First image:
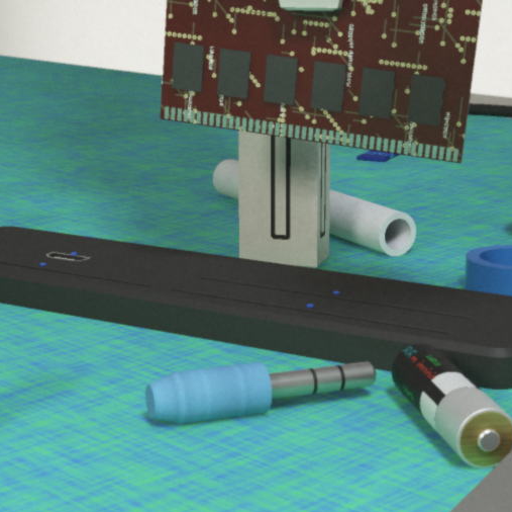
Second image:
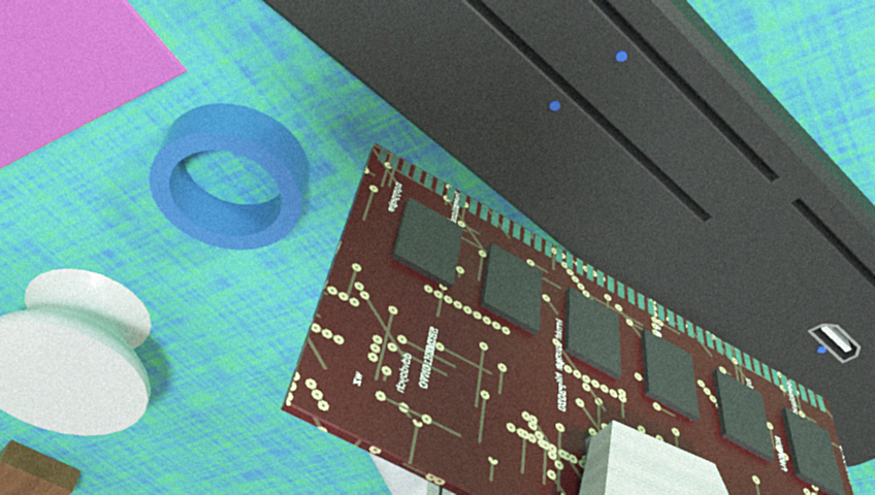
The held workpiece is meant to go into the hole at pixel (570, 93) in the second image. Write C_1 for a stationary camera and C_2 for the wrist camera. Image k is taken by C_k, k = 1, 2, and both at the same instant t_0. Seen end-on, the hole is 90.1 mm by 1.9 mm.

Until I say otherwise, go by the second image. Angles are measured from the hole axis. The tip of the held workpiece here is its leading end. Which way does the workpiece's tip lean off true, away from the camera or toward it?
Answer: Away
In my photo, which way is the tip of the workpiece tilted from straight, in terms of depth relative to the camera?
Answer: Away from the camera
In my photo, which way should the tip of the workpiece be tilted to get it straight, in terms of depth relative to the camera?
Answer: Toward the camera
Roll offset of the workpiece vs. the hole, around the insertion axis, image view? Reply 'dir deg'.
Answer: ccw 14
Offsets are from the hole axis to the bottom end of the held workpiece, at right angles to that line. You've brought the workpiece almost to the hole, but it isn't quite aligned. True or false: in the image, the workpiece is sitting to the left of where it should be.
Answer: False
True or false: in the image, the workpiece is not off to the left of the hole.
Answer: True
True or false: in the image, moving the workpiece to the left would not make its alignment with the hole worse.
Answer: True
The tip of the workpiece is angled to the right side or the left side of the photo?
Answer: It is angled to the right side.
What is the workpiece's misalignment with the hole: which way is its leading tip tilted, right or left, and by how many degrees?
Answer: Right, 2 degrees
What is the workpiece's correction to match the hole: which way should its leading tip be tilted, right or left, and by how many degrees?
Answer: Left, 2 degrees
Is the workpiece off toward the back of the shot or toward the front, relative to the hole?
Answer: Toward the back
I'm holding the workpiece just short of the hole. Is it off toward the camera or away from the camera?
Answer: It's off away from the camera.
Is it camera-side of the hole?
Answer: No.
